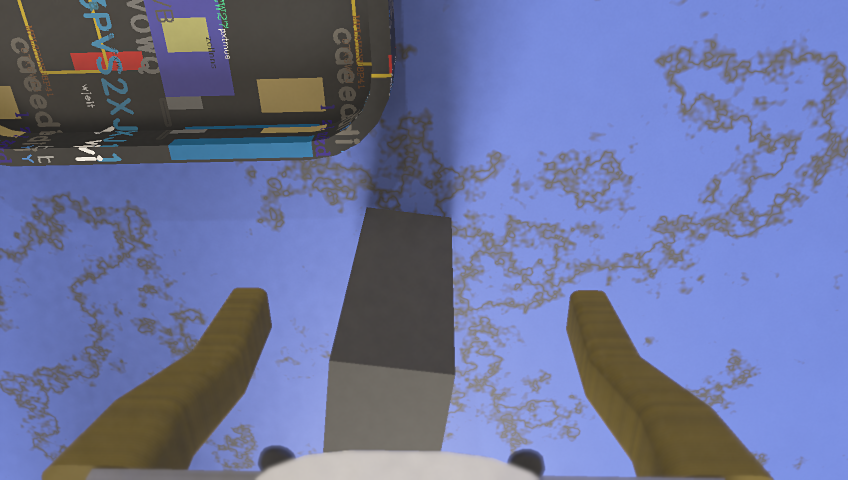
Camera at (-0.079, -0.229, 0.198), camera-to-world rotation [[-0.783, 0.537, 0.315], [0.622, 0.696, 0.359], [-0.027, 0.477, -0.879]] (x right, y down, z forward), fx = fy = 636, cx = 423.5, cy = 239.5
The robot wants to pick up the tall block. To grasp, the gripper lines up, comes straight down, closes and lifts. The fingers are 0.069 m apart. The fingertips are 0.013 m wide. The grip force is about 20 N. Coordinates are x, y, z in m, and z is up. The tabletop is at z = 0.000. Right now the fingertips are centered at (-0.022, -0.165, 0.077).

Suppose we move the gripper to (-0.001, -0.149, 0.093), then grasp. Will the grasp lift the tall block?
No

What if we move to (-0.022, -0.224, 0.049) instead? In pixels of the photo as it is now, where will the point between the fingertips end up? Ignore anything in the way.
(266, 80)

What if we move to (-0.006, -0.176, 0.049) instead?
(352, 256)
